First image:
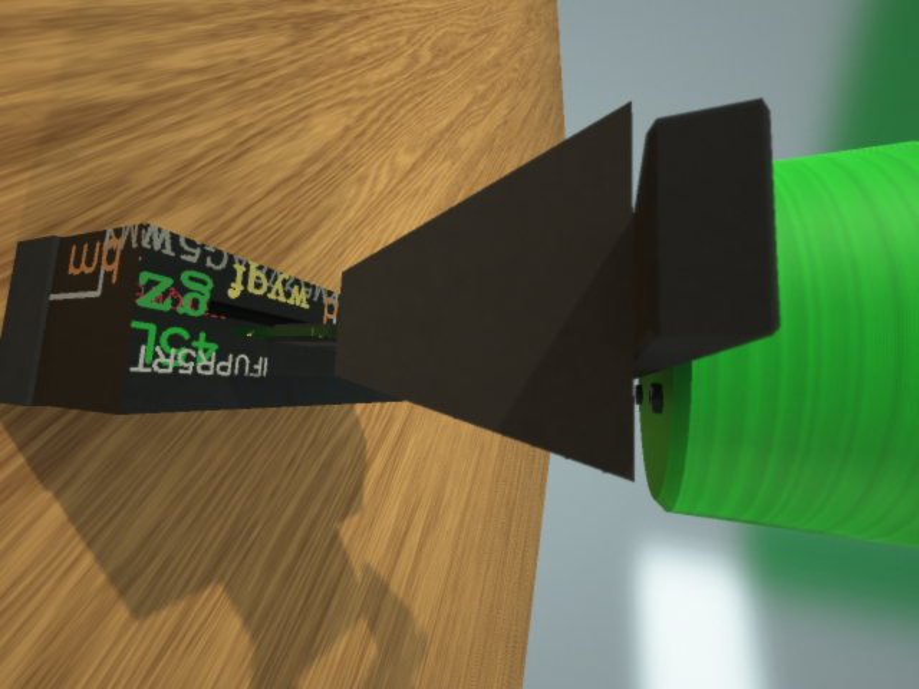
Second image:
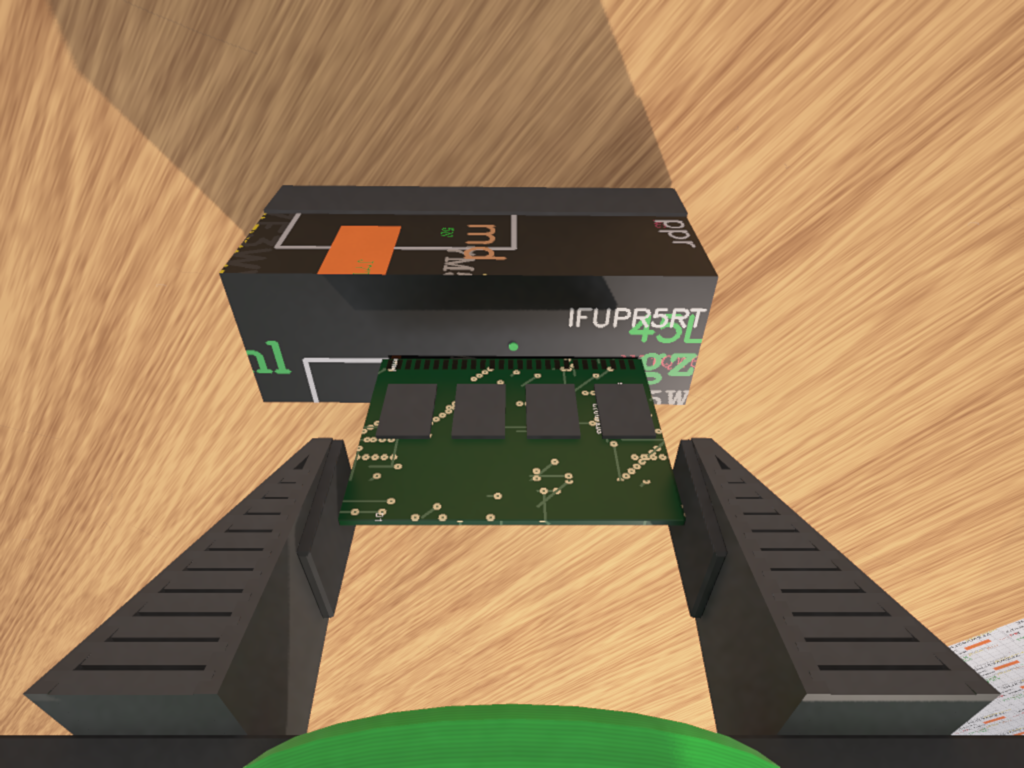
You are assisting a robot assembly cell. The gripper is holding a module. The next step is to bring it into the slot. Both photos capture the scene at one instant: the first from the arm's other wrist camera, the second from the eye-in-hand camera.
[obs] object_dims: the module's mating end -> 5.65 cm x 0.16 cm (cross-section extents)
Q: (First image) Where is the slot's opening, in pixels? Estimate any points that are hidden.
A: (306, 327)
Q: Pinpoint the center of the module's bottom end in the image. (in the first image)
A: (324, 345)
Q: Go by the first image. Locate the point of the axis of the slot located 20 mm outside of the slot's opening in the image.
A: (364, 326)
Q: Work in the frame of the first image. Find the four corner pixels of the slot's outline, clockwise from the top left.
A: (209, 299), (365, 335), (365, 344), (207, 313)
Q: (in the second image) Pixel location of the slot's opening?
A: (513, 361)
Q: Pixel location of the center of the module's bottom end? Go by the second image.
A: (511, 361)
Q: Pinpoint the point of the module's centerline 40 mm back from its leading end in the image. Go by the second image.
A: (512, 507)
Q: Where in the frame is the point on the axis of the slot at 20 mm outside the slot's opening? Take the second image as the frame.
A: (513, 420)
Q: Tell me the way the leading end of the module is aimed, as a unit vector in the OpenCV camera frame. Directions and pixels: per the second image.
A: [0.00, -0.64, 0.77]
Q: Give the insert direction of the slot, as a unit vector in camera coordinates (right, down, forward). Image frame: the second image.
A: [0.00, -0.64, 0.77]
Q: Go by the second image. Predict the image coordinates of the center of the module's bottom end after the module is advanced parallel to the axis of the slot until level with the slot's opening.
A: (511, 342)
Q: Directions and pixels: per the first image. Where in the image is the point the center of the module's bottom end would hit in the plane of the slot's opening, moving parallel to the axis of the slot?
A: (305, 345)
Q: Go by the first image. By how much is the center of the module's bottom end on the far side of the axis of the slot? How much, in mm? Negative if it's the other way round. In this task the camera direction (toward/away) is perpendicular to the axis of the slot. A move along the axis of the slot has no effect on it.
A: -0.4
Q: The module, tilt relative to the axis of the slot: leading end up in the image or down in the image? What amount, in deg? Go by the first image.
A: 0 degrees
